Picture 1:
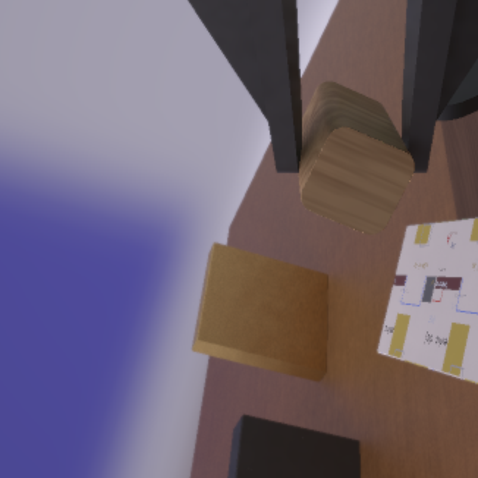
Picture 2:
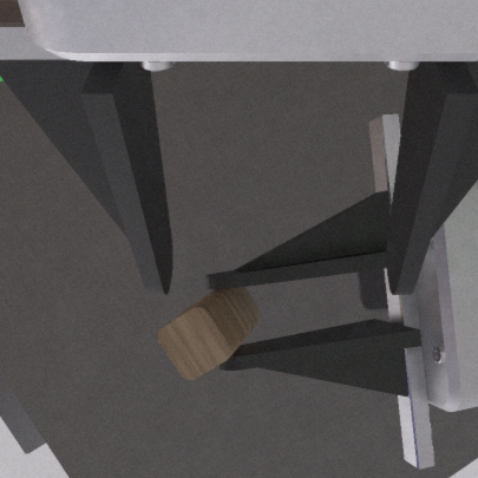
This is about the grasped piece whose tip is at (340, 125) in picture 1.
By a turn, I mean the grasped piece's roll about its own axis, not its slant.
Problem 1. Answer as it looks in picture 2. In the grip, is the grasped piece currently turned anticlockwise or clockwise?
anticlockwise
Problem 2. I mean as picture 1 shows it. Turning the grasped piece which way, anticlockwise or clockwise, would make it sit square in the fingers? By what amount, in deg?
anticlockwise, 26°
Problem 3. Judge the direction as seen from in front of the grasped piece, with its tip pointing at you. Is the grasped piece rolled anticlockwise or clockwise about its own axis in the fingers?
anticlockwise
